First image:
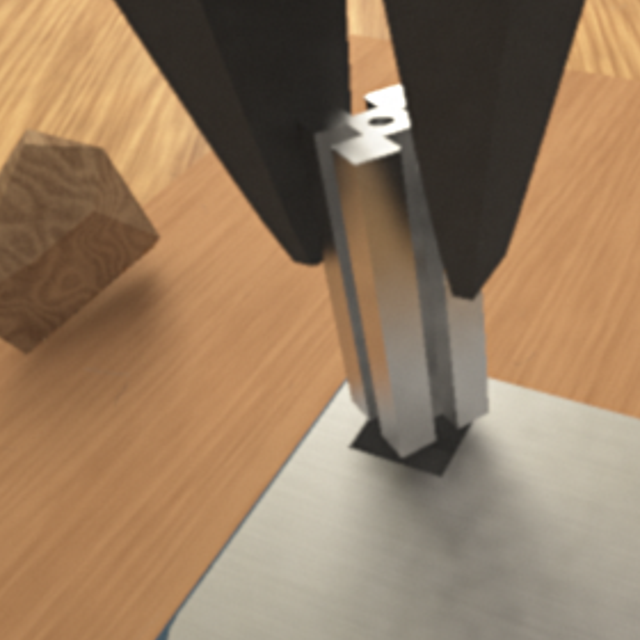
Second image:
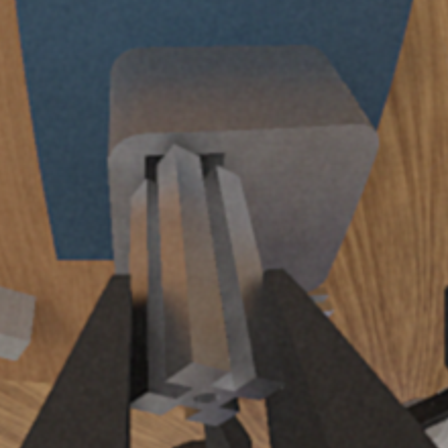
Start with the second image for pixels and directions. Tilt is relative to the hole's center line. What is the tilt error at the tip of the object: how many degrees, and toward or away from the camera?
5° away from the camera

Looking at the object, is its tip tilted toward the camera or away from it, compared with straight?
away

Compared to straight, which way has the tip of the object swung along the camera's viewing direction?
Away from the camera

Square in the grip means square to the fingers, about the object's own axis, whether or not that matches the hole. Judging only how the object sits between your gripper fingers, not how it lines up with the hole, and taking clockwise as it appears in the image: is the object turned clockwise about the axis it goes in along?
Yes

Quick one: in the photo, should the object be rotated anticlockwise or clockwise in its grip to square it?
It should be rotated anticlockwise in its grip.

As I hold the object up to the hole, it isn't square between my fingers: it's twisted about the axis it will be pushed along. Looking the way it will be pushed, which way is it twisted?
Clockwise

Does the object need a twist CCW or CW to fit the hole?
It needs a 32° twist CCW.

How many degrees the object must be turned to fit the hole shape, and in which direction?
32° counterclockwise

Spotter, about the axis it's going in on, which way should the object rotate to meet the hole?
Counterclockwise

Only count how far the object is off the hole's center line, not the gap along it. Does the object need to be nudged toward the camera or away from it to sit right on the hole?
Away from it

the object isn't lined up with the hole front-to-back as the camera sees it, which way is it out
forward, toward the camera
